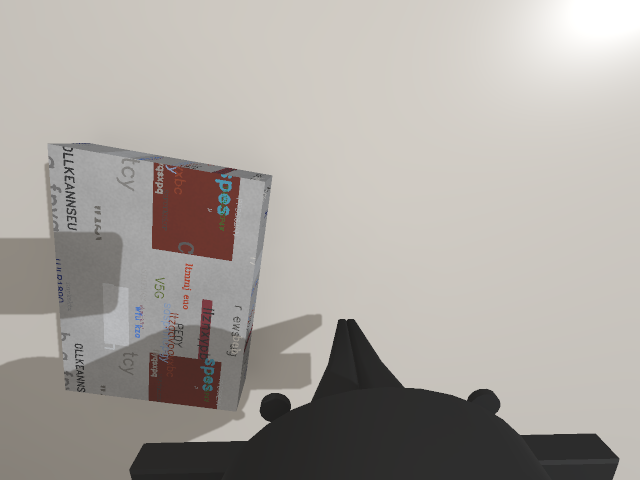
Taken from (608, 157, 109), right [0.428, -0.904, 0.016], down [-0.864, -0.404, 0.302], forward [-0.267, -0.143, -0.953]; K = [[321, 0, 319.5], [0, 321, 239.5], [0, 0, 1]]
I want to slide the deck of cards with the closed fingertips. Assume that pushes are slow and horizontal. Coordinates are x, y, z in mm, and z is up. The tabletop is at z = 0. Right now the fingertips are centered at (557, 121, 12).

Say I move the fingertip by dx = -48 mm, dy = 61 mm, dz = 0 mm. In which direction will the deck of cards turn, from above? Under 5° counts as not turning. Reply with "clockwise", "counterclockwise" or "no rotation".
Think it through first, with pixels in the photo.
The push goes from (346, 324) to (135, 369).
In the photo, it goes mostly left.
The center of mass is at (166, 285). Projected to the push's height, it's at (162, 289).
The push's line passes below the center of mass.
Pushing left, below the center of mass, turns it clockwise.
Answer: clockwise

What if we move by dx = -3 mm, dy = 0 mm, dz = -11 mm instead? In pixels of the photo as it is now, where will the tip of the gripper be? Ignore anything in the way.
(340, 314)

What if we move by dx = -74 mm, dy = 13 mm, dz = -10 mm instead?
(238, 437)

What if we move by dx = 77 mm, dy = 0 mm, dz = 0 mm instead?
(467, 109)

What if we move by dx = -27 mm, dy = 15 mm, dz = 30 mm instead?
(263, 442)

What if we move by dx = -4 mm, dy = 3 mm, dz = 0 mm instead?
(333, 330)
